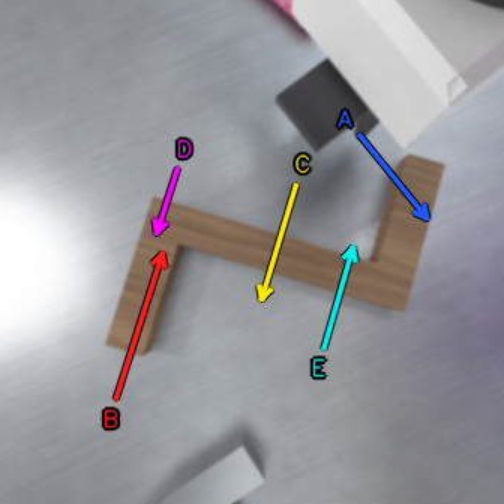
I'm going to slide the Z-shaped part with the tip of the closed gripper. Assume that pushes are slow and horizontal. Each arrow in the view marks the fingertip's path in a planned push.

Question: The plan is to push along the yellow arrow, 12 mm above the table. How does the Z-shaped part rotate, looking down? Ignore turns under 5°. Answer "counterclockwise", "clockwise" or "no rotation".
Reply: no rotation
